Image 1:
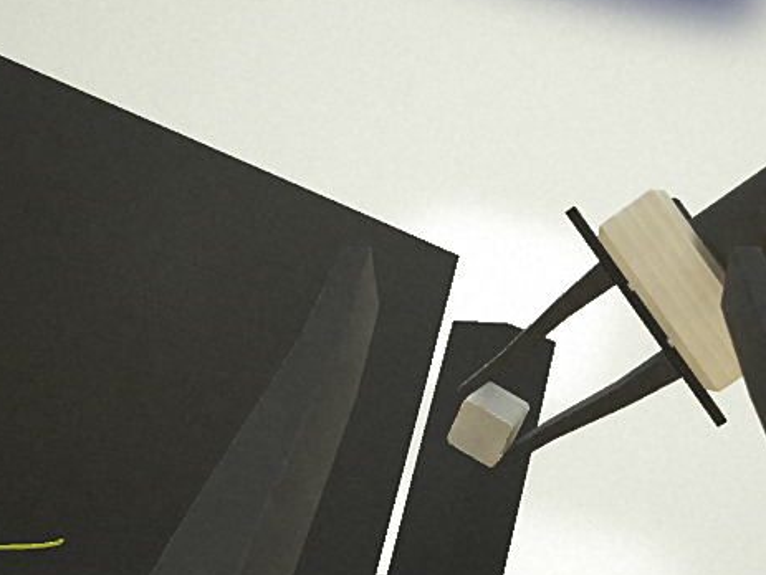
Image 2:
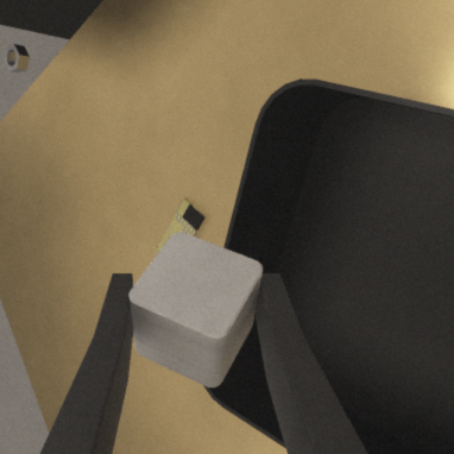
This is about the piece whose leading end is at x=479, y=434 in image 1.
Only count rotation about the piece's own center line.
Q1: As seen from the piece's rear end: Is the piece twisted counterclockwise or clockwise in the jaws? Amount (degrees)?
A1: 28 degrees clockwise
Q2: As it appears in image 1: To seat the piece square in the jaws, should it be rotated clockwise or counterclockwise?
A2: clockwise
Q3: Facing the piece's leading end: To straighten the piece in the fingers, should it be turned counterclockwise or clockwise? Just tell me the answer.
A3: clockwise
